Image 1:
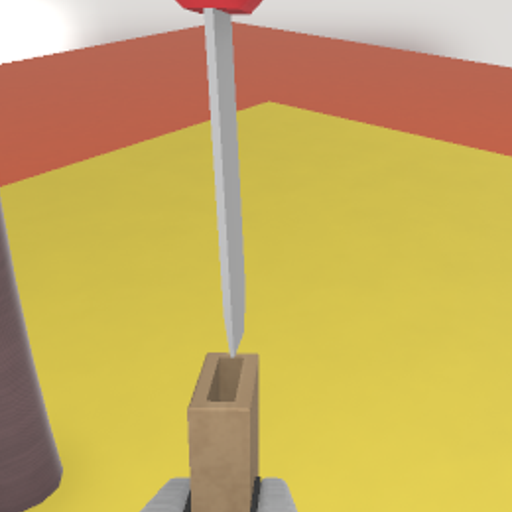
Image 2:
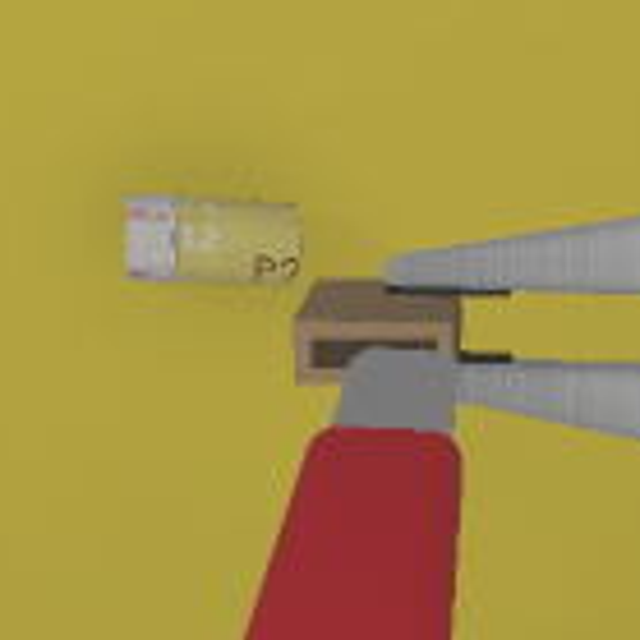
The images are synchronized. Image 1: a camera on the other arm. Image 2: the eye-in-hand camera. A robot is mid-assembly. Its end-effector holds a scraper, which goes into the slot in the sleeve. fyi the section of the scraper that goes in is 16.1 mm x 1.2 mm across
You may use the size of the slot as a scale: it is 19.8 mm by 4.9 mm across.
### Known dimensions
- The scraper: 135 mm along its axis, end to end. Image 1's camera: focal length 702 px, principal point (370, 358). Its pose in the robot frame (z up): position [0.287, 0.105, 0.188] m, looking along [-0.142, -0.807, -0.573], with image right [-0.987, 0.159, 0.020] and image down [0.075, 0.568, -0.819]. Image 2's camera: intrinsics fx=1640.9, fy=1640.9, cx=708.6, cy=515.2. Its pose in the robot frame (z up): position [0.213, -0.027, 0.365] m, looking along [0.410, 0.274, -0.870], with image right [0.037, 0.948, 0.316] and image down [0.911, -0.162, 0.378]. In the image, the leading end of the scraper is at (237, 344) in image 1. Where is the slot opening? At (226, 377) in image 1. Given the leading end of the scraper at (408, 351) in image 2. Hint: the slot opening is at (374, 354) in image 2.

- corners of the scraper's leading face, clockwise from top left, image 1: (240, 331), (244, 331), (234, 357), (230, 357)
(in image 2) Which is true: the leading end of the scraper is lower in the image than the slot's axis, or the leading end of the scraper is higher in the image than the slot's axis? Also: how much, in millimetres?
higher, 3 mm
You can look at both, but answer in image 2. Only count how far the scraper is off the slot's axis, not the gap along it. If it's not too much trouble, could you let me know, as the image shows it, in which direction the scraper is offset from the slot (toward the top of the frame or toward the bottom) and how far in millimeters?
Toward the top of the frame, 3 mm
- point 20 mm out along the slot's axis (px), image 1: (224, 273)
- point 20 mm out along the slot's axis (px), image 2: (362, 386)
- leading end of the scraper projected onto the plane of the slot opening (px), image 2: (412, 337)
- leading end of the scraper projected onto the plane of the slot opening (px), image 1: (238, 392)
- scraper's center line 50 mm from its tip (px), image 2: (386, 462)
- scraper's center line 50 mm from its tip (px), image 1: (219, 25)
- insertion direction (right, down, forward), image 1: [-0.06, 0.92, 0.38]
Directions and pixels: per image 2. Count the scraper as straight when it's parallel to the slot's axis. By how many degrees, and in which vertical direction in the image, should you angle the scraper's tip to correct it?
2° down
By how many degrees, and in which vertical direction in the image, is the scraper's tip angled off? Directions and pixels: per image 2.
2° up
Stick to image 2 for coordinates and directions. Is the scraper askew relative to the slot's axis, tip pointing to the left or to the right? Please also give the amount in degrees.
0°
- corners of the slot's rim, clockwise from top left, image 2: (310, 338), (436, 339), (437, 369), (311, 368)
